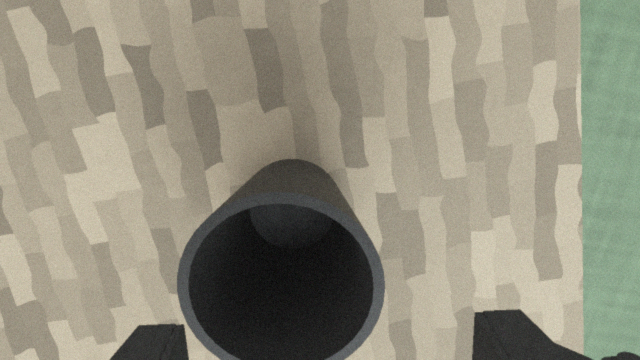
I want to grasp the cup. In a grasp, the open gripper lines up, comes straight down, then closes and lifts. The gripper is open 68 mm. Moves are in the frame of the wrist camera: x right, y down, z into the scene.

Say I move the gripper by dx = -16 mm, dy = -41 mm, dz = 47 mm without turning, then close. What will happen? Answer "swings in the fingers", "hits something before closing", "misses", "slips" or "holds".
slips

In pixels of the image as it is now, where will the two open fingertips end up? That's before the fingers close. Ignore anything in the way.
(179, 182) and (382, 173)
